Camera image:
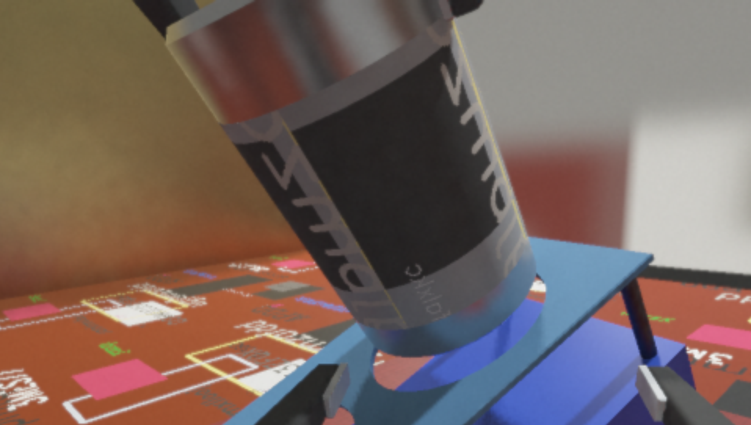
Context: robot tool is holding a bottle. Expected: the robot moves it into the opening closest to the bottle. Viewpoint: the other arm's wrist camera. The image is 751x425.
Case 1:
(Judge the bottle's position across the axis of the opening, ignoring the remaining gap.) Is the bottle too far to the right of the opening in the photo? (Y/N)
Y
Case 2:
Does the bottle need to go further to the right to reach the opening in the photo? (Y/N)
N
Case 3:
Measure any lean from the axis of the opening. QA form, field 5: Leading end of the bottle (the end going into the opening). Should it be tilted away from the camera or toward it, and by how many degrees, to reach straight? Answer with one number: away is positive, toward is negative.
-7°
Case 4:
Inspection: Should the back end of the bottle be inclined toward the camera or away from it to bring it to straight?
The back end should be inclined 7° away from the camera.
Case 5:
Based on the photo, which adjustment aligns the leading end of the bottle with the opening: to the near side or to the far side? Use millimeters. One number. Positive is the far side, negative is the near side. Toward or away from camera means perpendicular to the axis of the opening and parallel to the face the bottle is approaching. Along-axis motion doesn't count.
-4.0
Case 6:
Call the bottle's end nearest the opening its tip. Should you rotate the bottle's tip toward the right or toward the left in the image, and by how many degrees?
Toward the right, 2°
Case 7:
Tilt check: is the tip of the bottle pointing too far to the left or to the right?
left
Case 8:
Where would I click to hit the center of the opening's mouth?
(454, 322)
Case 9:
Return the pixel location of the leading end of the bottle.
(450, 296)
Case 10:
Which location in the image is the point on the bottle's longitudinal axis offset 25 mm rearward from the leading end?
(412, 221)
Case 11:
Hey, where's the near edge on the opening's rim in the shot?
(479, 369)
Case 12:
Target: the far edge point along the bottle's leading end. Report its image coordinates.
(430, 260)
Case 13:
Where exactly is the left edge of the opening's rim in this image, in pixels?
(370, 368)
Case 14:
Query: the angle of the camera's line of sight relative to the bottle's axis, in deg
58
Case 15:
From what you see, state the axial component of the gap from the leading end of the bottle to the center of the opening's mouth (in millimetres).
5.8
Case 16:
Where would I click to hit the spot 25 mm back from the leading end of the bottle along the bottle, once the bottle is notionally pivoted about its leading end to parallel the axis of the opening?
(407, 218)
